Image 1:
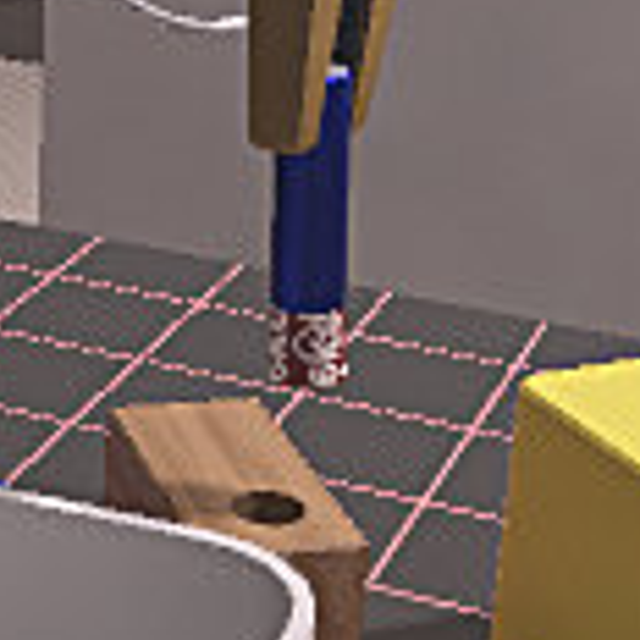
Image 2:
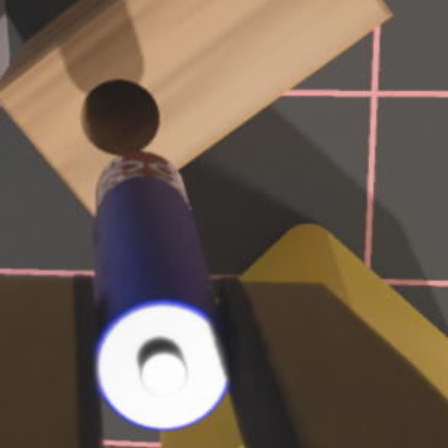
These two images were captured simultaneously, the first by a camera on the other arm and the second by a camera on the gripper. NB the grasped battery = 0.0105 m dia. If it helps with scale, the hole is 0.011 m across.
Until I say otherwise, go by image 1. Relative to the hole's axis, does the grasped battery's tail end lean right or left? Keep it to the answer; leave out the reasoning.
Left
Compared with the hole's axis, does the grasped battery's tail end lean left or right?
Left
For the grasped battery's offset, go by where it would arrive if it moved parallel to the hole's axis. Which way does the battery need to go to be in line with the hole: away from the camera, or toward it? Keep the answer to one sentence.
It needs to go toward the camera.
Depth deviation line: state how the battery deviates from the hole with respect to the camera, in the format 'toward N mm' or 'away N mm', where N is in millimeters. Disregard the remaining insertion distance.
away 2.4 mm
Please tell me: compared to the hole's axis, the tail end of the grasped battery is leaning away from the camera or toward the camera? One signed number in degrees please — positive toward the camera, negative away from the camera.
-5.8
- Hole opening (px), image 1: [267, 508]
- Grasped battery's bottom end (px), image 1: [306, 378]
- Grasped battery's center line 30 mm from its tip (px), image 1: [310, 170]
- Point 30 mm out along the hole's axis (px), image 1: [282, 313]
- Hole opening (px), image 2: [119, 117]
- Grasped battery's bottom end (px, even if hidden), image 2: [139, 193]
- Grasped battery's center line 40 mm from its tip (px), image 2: [159, 343]
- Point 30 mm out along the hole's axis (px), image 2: [103, 201]
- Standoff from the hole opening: 19.5 mm
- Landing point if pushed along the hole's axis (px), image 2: [145, 139]
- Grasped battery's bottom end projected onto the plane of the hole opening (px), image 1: [296, 503]
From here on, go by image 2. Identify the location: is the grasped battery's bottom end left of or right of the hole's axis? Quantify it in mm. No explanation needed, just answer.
Right, 3.9 mm
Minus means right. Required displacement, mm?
3.9 mm
